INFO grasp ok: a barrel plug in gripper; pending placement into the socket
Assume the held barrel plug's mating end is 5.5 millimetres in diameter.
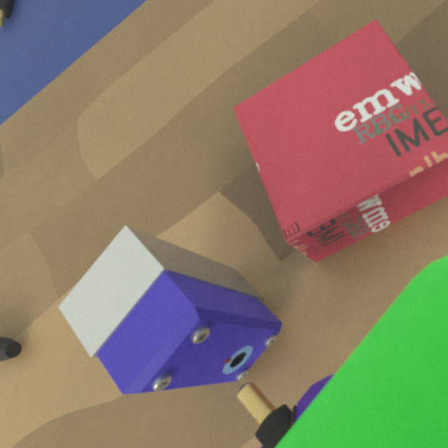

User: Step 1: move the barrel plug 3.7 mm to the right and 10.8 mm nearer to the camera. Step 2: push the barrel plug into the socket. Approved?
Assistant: Not yet. That move goes the wrong way. Shift the barrel plug 3.7 mm to the right and 10.8 mm further from the camera. Then push it straight in.
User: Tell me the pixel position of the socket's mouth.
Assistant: (238, 359)
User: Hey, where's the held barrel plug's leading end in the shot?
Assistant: (243, 387)
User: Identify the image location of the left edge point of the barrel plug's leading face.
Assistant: (237, 393)
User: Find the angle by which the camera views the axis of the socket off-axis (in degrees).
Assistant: 69
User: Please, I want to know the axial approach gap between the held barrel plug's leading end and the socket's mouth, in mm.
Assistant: 11.0
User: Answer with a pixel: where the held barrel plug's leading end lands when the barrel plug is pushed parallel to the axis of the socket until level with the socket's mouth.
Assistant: (218, 358)
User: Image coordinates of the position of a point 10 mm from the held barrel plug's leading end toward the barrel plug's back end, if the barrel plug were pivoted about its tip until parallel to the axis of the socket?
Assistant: (268, 417)
